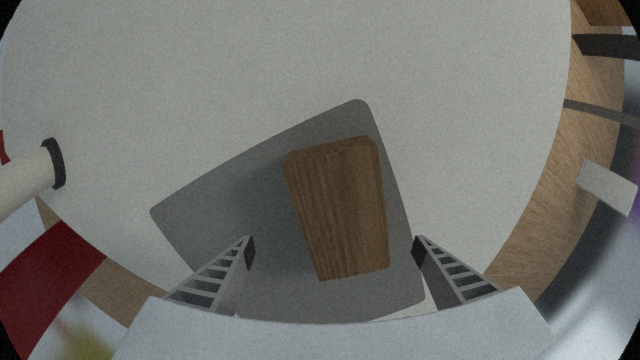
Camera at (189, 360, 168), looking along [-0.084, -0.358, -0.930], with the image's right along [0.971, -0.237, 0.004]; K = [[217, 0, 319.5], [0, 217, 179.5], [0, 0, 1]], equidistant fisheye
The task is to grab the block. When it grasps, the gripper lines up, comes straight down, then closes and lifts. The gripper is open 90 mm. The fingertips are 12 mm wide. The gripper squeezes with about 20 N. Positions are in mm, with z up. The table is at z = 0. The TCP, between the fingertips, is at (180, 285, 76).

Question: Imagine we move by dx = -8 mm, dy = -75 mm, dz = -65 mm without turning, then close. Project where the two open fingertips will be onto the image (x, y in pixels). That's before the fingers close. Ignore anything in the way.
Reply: (292, 262) and (382, 261)

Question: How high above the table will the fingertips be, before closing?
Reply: 11 mm

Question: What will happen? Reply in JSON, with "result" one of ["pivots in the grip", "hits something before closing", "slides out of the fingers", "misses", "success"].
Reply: {"result": "slides out of the fingers"}

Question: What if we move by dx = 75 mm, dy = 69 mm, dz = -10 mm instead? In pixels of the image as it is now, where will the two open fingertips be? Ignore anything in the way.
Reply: (363, 78) and (502, 104)

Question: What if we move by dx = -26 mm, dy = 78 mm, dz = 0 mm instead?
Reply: (162, 124) and (342, 115)
